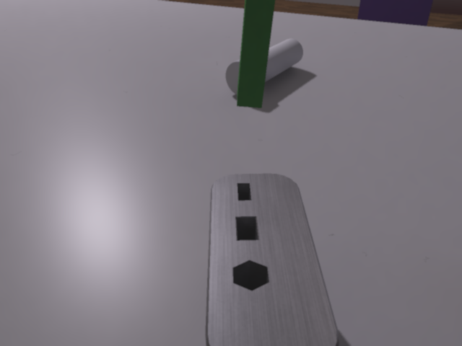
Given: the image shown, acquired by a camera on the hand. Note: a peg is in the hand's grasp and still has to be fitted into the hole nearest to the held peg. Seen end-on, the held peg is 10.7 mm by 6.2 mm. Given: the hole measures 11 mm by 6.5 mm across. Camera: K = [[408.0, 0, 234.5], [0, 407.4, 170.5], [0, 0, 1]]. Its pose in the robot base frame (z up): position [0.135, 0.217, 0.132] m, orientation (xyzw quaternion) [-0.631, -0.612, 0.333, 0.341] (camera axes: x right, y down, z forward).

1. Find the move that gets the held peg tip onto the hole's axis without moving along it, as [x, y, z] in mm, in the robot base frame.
[-1.6, 0.1, 0.0]

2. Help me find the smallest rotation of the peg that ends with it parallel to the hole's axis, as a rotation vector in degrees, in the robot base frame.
[4, -2, 0]

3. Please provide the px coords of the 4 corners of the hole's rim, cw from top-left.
[236, 217], [255, 216], [258, 239], [237, 239]

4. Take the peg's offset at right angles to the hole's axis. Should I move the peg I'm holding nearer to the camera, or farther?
I should move it farther.

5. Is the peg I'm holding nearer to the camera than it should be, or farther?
It's nearer than it should be.

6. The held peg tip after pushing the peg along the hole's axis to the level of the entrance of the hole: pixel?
[246, 231]

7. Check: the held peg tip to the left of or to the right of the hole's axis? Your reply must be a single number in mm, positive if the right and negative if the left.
0.0

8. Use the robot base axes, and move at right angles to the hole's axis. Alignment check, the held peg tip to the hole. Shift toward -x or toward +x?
-x

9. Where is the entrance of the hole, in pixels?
[246, 227]

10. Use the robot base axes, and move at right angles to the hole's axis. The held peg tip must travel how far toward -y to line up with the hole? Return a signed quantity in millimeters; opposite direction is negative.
-0.1

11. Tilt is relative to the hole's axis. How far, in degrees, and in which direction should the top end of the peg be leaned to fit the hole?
5° to the left

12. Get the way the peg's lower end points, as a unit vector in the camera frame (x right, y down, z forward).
[-0.08, 0.82, 0.57]

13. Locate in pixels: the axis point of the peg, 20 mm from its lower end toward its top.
[257, 17]

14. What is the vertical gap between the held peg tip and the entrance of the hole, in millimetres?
45.2 mm

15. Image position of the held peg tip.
[249, 98]

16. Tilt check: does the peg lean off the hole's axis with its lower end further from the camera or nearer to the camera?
further
